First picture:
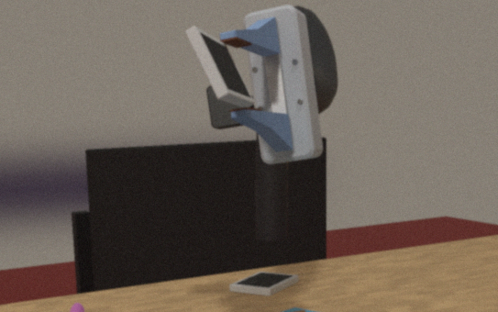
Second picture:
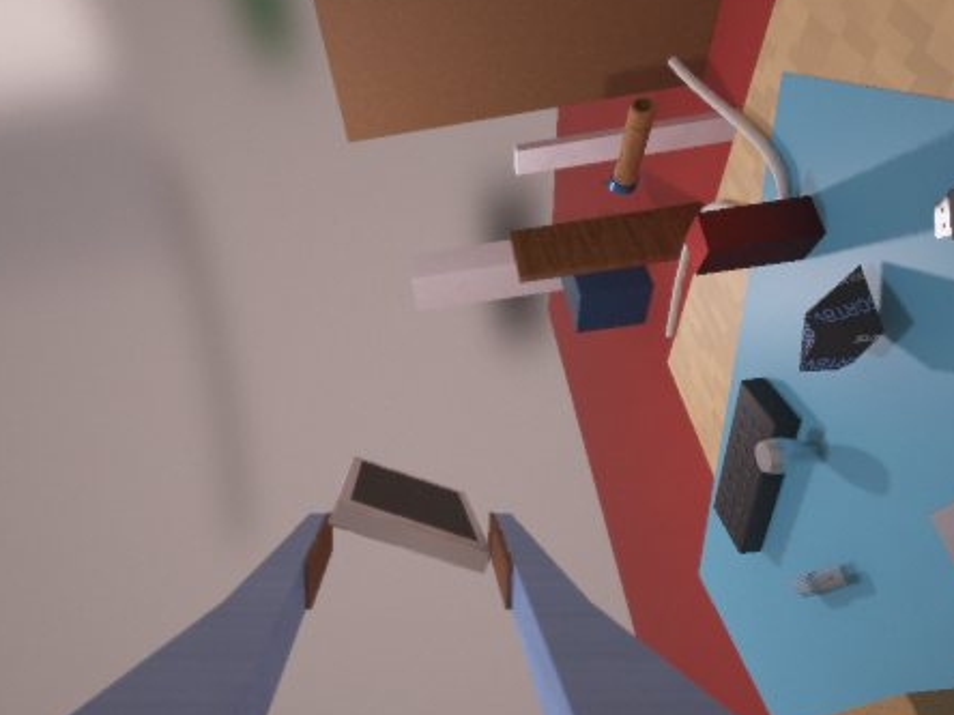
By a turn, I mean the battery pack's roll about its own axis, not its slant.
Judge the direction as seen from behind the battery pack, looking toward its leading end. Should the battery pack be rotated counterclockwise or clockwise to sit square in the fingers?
counterclockwise
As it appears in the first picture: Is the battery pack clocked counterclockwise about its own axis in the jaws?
yes
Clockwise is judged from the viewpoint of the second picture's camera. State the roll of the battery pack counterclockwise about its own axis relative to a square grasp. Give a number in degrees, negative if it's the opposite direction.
-19
